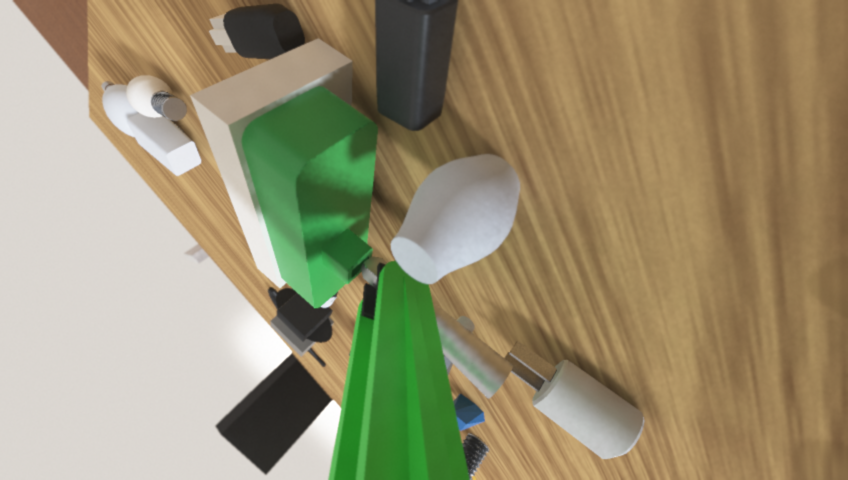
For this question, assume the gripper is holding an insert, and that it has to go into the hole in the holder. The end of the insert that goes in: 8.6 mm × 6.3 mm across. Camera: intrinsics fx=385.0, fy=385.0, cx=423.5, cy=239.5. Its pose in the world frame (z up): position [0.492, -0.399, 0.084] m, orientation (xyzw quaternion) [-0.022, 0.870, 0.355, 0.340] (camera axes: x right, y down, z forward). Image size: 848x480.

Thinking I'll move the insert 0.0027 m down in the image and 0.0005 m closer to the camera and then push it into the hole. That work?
Not yet. Tilt the insert's tail end 2° up in the image, pivoting on its tip. Turn it 14° counterclockwise, as seen from its tail end. Then make that move, and push it straight in.
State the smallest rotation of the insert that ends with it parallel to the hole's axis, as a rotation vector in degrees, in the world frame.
[-1, -2, 2]
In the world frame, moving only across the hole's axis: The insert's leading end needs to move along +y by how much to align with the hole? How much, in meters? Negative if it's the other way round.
+0.0005
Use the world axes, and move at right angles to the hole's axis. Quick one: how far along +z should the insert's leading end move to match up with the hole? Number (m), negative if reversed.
+0.0027
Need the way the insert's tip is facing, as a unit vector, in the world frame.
[0.87, -0.49, -0.03]
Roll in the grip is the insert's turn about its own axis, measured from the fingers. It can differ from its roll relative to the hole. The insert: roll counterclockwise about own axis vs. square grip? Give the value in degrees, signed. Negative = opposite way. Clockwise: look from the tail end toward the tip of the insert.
+17
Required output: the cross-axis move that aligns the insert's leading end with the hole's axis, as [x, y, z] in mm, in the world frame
[0.3, 0.5, 2.7]
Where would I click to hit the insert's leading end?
[366, 262]
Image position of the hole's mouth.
[360, 266]
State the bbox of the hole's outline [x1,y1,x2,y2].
[351, 255, 368, 278]
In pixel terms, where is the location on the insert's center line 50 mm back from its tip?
[469, 353]
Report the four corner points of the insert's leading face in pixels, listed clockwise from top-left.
[362, 262], [372, 255], [370, 262], [360, 269]
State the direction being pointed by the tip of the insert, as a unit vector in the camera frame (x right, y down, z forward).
[-0.75, -0.63, 0.21]
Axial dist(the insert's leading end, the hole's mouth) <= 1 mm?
Yes
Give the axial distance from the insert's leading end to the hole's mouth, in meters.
0.0006 m
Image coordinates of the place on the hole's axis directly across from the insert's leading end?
[361, 267]
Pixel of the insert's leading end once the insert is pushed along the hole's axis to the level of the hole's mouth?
[365, 261]
